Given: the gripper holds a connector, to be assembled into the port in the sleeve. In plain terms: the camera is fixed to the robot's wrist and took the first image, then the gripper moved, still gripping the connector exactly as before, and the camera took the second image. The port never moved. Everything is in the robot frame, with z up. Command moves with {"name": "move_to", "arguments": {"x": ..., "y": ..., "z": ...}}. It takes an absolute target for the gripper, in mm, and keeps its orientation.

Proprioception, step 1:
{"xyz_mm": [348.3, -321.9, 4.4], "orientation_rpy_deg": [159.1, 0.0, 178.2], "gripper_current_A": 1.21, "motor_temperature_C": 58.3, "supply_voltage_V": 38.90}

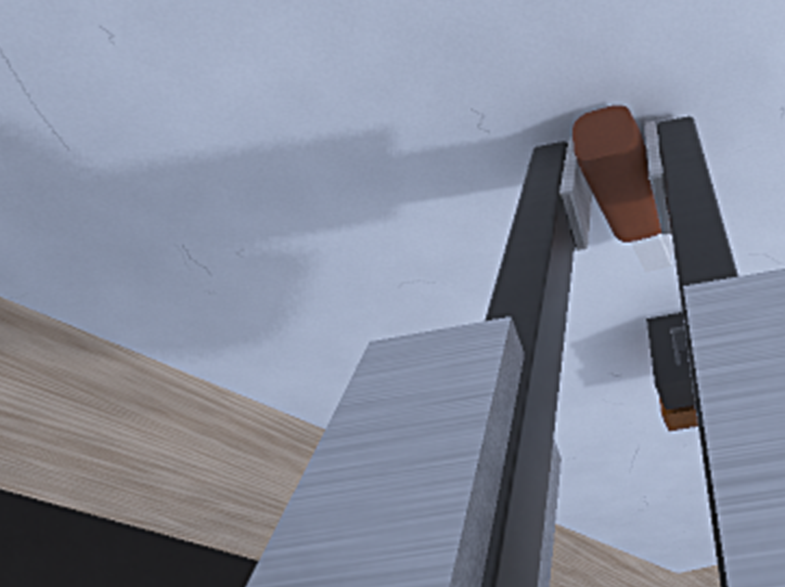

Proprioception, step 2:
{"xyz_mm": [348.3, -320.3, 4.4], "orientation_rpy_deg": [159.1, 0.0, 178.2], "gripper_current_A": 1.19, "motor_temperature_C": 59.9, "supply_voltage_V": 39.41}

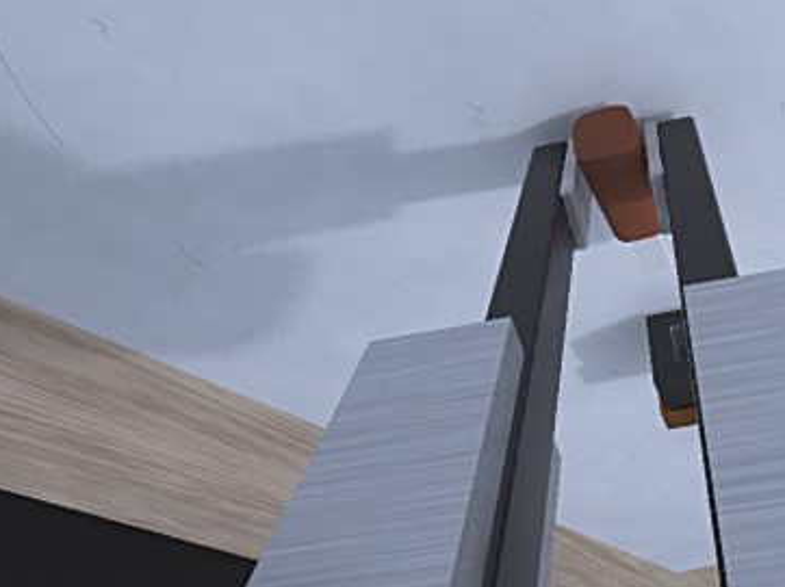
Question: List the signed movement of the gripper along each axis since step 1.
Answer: [0.0, 1.6, 0.0]
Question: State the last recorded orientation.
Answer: [159.1, 0.0, 178.2]
